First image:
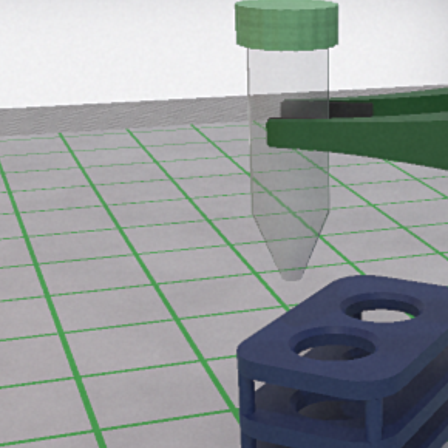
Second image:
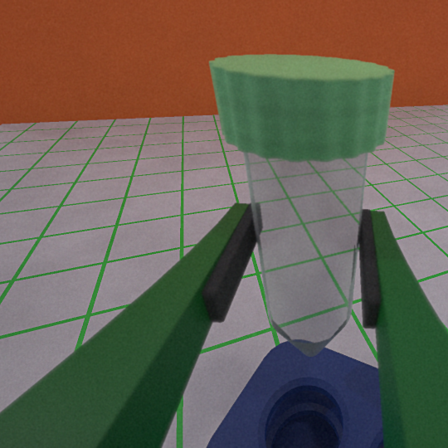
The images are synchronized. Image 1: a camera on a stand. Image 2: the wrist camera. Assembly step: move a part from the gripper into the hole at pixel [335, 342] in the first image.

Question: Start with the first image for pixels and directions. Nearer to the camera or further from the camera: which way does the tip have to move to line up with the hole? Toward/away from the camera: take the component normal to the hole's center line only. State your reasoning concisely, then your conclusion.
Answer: The first image: tip at [291, 278], hole at [335, 342]
The second image: tip at [311, 348], hole at [304, 422]
Let g be the gap along the axis, d the offset away from the first image's camera, and s the offset to the right in the first image
s ≈ -13.0 mm
In the first image it looks 19.8 mm out along the axis: 0.93 g + 0.38 d + 0.01 s = 19.8
In the second image it looks 3.2 mm across the axis (right is positive): 1.0 d - 0.05 s = 3.2
Solving: g = 20.4 mm, d = 2.6 mm
Answer: Nearer

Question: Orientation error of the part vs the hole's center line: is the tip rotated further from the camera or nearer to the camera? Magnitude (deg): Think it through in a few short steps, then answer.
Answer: If it were straight, the part would be seen about 71° from end-on
It's seen about 71° from end-on
Its rear end leans 71 - 71 = 0°
Answer: 0°

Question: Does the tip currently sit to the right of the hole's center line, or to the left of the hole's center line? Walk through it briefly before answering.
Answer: Tip at [291, 278], hole at [335, 342]
Gap along the axis ≈ 20.4 mm
Pushed straight in, it lands at [293, 340]
Its miss has a component of 42.0 px to the left
Scale that way ≈ 3.22 px/mm
Offset = 42.0 / 3.22 = 13.0 mm
Answer: Left

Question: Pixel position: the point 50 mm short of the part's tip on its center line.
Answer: [288, 114]

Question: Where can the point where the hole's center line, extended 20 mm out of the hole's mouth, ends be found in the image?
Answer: [334, 281]

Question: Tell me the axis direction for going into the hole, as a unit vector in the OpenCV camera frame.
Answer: [-0.01, 0.92, 0.39]

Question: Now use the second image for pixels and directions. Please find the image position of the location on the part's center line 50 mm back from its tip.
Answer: [308, 219]

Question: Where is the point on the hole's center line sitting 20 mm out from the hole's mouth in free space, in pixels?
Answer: [303, 392]

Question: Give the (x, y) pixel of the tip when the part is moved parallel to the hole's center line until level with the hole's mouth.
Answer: [311, 380]

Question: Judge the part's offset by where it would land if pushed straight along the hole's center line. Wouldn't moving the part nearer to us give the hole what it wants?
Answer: Yes

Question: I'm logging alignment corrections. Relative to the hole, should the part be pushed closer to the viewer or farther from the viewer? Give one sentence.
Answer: It should be pushed closer to the viewer.
